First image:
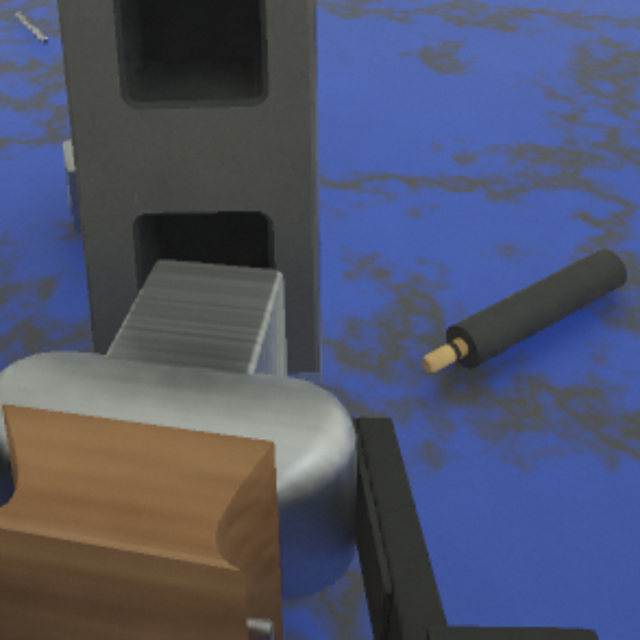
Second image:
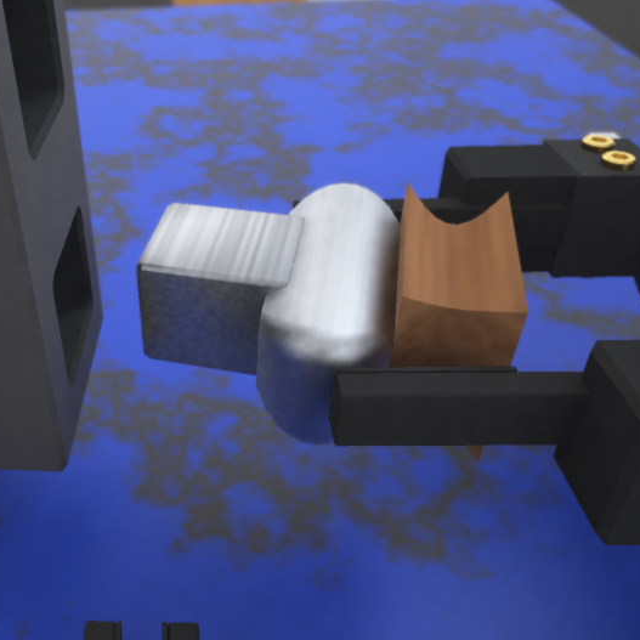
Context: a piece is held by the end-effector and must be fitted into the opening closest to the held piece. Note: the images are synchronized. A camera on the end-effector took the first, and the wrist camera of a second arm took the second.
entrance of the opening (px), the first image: [205, 273]
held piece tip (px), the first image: [222, 318]
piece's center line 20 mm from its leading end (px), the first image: [187, 411]
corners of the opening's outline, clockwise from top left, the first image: [136, 218], [267, 215], [271, 327], [146, 329]
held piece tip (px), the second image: [156, 279]
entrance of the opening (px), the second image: [75, 295]
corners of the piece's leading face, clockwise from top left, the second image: [169, 203], [173, 289], [143, 356], [135, 265]
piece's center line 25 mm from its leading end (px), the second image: [305, 299]
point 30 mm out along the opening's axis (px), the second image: [254, 298]
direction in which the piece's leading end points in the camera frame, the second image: [-0.96, -0.13, 0.23]
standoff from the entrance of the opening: 13.5 mm
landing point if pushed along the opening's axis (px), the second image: [78, 277]
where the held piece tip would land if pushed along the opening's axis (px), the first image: [225, 267]
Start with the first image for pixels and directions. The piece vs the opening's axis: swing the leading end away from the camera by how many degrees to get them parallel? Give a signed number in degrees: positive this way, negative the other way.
1
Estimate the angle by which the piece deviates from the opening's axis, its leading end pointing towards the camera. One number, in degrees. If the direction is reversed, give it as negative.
1
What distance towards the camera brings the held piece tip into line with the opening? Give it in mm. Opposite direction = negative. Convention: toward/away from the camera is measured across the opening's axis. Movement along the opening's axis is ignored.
-1.5
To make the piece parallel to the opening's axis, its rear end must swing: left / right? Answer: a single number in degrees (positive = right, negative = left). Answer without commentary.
11
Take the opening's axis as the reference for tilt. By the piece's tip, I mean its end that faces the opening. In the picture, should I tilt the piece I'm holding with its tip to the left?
Yes
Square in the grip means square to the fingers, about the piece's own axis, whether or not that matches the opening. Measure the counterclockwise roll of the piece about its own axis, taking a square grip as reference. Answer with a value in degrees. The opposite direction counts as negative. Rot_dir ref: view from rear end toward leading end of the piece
5
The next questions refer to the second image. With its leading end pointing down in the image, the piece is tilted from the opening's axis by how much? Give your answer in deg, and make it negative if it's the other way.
-7
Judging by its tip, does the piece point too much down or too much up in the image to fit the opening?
up
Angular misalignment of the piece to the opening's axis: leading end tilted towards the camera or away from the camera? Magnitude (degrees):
9° away
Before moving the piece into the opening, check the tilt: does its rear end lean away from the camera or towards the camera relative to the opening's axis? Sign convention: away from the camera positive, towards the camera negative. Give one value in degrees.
-9
